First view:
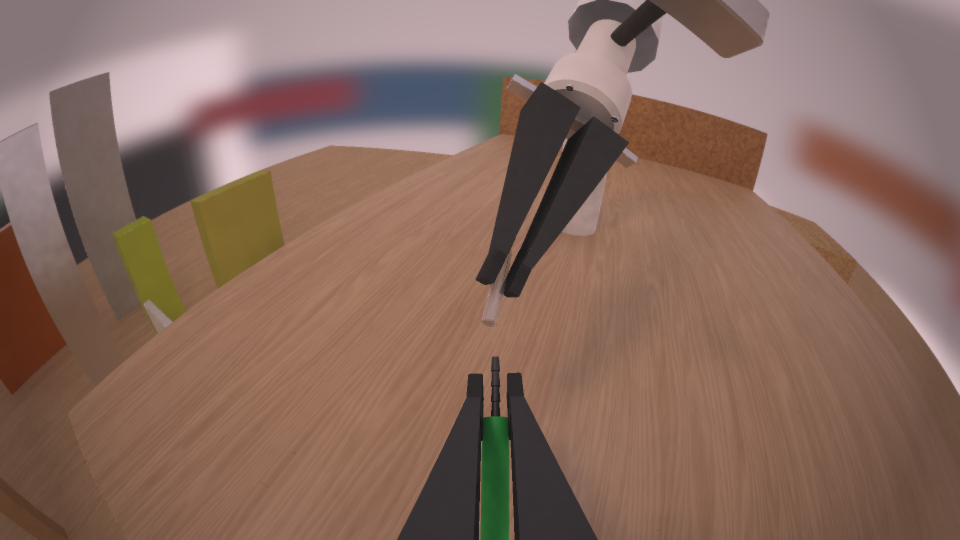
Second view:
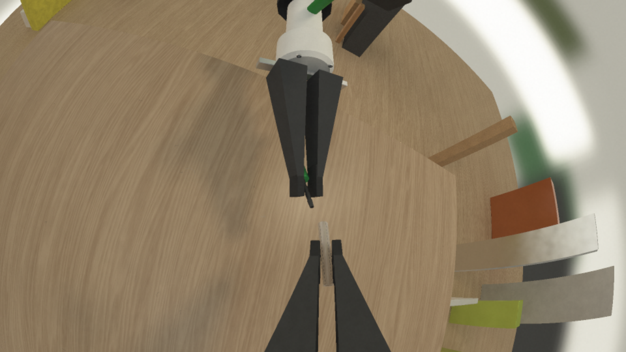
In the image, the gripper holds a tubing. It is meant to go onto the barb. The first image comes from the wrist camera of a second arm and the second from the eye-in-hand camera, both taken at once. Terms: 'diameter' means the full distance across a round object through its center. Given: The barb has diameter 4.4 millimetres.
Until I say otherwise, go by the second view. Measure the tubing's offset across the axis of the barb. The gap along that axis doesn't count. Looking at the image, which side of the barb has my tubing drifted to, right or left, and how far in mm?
Right, 3.7 mm
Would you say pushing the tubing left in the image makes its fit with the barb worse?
No
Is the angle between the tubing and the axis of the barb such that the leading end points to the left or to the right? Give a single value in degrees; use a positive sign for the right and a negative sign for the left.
13
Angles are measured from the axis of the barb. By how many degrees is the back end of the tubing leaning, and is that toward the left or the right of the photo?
13°, toward the left.
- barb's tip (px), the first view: (495, 357)
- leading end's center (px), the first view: (488, 323)
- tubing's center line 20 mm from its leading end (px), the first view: (496, 290)
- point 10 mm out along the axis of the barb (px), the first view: (495, 338)
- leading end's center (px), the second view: (322, 223)
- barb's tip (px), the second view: (311, 207)
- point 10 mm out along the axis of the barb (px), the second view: (315, 217)
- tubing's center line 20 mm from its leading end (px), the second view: (325, 247)
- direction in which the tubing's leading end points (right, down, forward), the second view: [-0.06, -0.77, 0.64]
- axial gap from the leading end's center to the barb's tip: 17.1 mm
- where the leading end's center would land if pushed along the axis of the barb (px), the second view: (316, 205)
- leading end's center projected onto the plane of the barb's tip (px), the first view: (488, 356)
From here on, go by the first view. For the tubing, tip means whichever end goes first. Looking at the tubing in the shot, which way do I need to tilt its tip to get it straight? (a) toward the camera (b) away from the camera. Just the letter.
b
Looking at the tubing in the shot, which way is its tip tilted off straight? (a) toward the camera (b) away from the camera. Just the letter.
a
